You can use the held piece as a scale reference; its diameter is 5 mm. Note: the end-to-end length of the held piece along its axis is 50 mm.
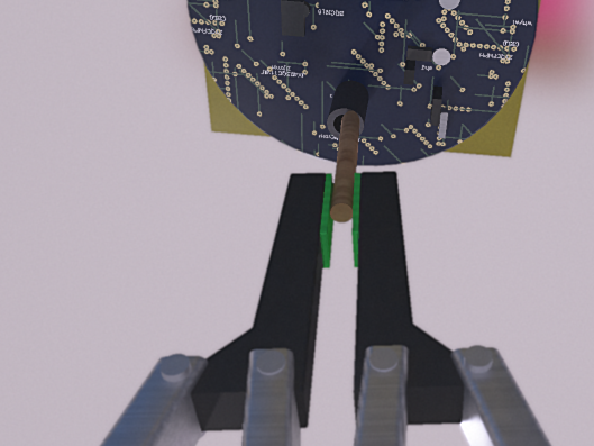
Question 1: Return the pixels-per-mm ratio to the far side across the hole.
3.1
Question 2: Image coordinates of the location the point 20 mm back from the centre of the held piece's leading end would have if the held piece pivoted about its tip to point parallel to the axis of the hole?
(342,156)
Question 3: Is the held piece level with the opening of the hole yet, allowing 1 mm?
yes
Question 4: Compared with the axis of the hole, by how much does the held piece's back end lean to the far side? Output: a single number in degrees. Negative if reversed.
-7
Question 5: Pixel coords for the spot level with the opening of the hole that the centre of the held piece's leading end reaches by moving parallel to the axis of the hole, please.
(351,115)
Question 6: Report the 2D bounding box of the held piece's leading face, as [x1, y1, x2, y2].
[345, 110, 357, 122]
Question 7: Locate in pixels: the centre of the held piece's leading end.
(351,116)
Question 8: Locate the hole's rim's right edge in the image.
(356,127)
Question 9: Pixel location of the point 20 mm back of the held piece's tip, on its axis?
(348,149)
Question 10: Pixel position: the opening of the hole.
(345,124)
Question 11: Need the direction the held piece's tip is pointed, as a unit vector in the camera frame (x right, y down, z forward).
[-0.03, -0.51, 0.86]
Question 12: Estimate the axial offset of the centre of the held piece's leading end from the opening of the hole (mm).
0
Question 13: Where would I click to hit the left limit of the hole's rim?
(333,121)
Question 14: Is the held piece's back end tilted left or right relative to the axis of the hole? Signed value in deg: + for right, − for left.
+3
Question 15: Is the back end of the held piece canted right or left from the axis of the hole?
right
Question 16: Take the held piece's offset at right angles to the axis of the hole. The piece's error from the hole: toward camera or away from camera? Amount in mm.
Toward camera, 3 mm.
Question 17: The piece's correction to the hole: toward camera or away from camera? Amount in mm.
Away from camera, 3 mm.
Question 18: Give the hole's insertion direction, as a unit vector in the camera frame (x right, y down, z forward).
[0.04, -0.60, 0.80]
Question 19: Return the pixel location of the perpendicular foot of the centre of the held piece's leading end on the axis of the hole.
(345,125)
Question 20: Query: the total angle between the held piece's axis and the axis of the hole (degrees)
7
